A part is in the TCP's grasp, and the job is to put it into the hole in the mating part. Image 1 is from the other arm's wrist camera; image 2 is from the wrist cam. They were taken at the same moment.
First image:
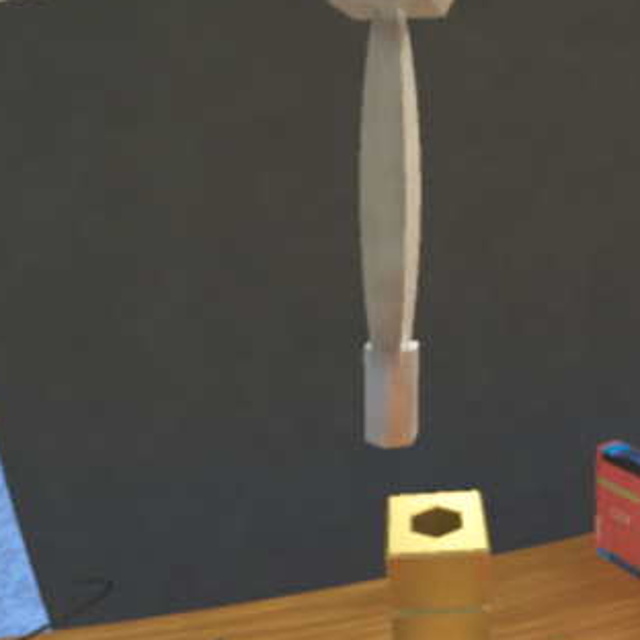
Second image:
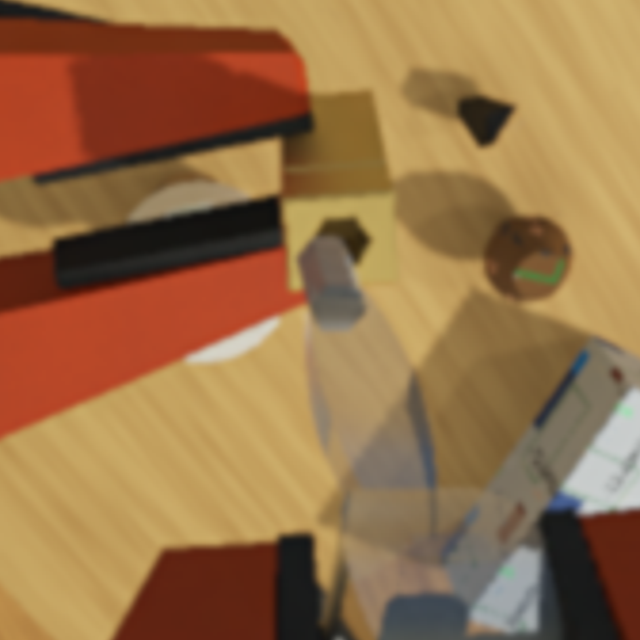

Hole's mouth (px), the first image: (435, 521)
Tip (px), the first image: (391, 438)
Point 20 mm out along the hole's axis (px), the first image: (426, 338)
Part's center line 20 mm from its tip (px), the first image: (391, 223)
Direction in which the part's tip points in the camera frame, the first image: [0.01, 0.94, 0.34]
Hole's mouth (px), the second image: (340, 242)
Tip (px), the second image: (322, 257)
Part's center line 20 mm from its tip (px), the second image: (359, 381)
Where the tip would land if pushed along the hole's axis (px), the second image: (319, 208)
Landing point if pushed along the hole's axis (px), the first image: (398, 533)

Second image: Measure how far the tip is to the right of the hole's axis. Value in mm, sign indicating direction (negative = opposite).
-1.8

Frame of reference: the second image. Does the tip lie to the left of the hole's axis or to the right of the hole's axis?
Left

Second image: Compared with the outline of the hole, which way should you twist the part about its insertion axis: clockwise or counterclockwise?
Twist it counterclockwise.

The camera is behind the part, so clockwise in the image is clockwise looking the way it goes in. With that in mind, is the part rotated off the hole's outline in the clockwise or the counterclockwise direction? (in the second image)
It's rotated off in the clockwise direction.

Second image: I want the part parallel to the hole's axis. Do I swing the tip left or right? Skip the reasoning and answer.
Right

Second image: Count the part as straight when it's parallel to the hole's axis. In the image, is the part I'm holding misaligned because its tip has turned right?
No

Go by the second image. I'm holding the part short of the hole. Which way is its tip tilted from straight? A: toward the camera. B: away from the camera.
A

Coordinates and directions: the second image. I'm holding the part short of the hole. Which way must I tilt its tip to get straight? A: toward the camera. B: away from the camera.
B

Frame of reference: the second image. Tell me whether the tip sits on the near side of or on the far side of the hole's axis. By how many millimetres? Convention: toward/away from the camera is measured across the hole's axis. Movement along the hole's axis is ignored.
3.9 mm to the near side

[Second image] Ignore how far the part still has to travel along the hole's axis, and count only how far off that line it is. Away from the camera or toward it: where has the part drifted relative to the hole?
Toward it

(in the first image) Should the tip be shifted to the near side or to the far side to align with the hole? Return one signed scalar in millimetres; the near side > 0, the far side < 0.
-1.8

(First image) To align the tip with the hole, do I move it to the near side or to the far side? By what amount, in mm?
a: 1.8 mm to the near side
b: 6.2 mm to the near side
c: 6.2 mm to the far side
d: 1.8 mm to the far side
d

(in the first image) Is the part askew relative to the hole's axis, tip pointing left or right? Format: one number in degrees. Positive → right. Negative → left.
-4
